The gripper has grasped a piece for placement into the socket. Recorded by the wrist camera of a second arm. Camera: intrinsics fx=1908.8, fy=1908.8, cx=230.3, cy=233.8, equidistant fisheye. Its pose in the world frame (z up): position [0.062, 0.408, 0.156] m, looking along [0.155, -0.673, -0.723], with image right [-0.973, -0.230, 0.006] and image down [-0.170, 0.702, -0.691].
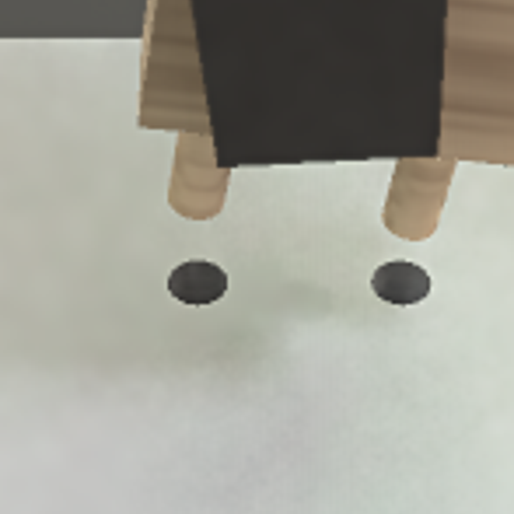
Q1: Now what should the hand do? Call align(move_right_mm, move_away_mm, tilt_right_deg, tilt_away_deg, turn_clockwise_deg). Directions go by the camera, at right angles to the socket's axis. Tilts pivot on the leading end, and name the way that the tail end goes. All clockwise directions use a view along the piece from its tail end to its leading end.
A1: align(0.0, 2.2, -8, -1, 0)
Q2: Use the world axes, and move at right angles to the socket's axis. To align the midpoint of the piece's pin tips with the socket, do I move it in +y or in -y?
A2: -y
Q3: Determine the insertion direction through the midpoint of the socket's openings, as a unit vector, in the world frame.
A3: [0.00, 0.00, -1.00]
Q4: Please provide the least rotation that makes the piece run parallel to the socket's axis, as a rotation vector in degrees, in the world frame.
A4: [-2, 8, 0]
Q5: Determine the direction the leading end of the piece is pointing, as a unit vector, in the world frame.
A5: [0.13, 0.03, -0.99]
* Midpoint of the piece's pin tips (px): [302, 215]
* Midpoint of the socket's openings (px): [299, 282]
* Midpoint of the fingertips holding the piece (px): [322, 67]
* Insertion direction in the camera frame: [-0.01, 0.69, 0.72]
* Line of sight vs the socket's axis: 42 degrees
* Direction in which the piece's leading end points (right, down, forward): [-0.14, 0.69, 0.71]
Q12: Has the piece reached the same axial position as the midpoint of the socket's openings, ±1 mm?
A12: No
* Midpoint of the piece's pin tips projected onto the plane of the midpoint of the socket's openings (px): [298, 303]
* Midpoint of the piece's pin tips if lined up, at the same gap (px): [303, 194]
